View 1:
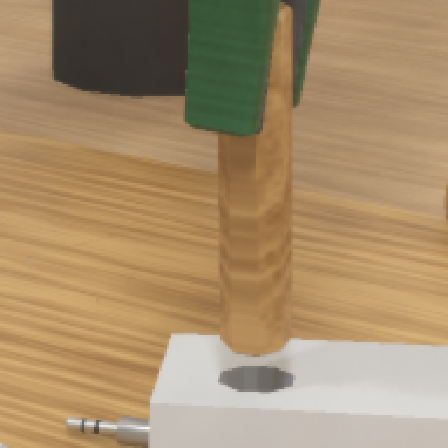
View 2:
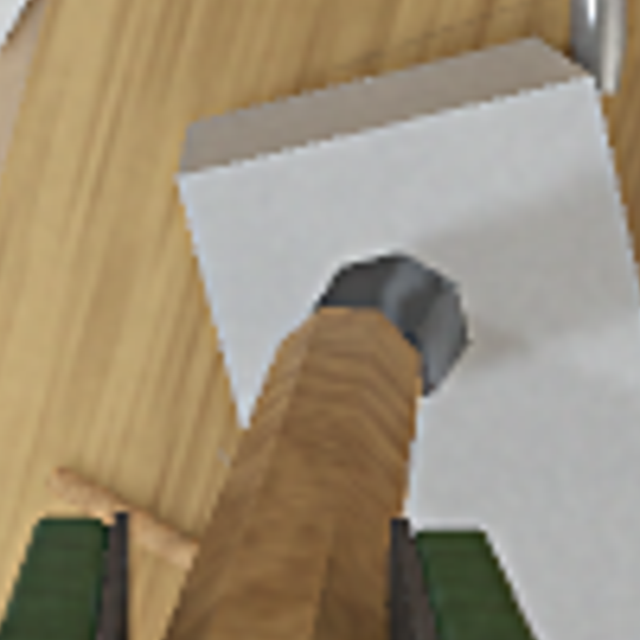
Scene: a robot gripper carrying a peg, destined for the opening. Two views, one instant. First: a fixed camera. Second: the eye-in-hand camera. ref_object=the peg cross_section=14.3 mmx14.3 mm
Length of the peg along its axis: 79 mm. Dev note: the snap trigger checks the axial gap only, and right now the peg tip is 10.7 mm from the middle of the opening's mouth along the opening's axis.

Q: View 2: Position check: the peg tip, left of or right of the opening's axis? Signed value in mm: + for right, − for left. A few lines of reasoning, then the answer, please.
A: Leading end at (348, 373), opening at (388, 329)
Gap along the axis ≈ 10.7 mm
Pushed straight in, it lands at (342, 340)
Its miss has a component of 47.5 px left
Scale that way ≈ 9.2 px/mm
Offset = 47.5 / 9.2 = 5.2 mm
So: -5.2
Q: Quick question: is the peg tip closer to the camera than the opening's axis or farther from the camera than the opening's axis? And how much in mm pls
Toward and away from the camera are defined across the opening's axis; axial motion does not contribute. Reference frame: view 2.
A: 0.0 mm
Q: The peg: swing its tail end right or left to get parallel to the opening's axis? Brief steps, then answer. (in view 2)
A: Leading end at (348, 373)
50 mm back along its center line: (289, 613)
If it were straight, that would be at (394, 615)
The difference has a component of 101.4 px left
At about 14.11 px/mm, that's 101.4 / 14.11 = 7.2 mm
Its tail end leans asin(7.2 / 50) = 8° that way, so its leading end points right
So: right
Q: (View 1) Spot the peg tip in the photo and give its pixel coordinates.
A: (256, 342)
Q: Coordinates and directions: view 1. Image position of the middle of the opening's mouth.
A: (256, 378)
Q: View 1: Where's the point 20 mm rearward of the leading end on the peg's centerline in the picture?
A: (255, 261)
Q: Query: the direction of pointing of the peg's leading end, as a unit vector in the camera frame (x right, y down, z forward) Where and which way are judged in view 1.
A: [0.11, 0.85, 0.52]
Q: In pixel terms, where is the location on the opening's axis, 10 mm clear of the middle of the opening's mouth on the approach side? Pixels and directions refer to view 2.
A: (397, 360)
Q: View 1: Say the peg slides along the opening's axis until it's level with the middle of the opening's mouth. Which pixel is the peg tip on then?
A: (254, 387)
